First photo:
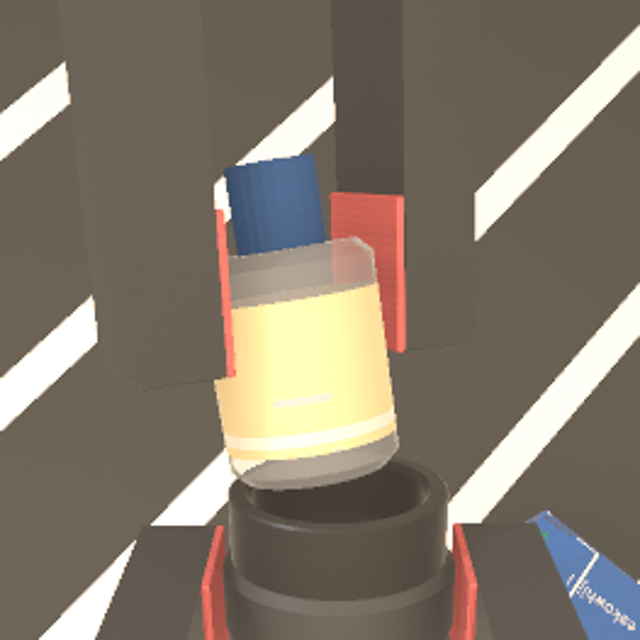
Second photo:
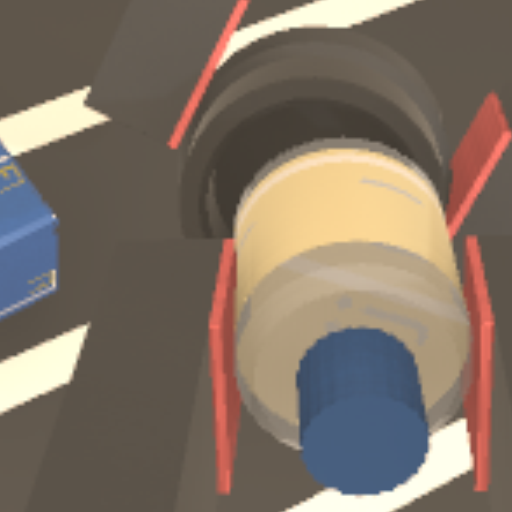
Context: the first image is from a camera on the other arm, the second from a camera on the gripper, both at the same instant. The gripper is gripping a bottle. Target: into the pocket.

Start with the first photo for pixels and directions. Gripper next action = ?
Tilt the bottle's back end 8 degrees right and 7 degrees towards the camera, pivoting on its leading end. Shift the bottle 3.3 mm right and 0.7 mm away from the camera. Then push it straight in.
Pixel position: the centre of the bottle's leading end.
(316, 469)
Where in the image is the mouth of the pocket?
(337, 486)
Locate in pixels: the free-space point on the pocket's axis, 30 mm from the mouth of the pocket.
(336, 293)
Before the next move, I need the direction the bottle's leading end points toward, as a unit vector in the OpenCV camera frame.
[0.15, 0.95, 0.28]
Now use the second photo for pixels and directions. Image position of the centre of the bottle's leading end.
(338, 222)
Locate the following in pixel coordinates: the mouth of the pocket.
(312, 208)
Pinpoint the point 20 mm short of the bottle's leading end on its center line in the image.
(348, 309)
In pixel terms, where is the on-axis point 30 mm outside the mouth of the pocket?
(307, 300)
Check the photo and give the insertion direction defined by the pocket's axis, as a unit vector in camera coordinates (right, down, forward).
[0.03, -0.38, 0.92]
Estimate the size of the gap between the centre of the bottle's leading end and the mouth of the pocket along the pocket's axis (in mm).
3.2
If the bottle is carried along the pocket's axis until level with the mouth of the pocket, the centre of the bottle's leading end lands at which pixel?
(338, 214)
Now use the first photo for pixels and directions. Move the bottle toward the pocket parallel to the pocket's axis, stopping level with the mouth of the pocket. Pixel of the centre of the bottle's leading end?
(316, 488)
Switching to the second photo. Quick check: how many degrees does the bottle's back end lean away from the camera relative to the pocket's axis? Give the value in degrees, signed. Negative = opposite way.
10
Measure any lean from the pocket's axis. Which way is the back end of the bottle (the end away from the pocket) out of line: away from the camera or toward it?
Away from the camera
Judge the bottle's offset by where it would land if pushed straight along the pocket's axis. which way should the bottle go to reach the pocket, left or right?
left
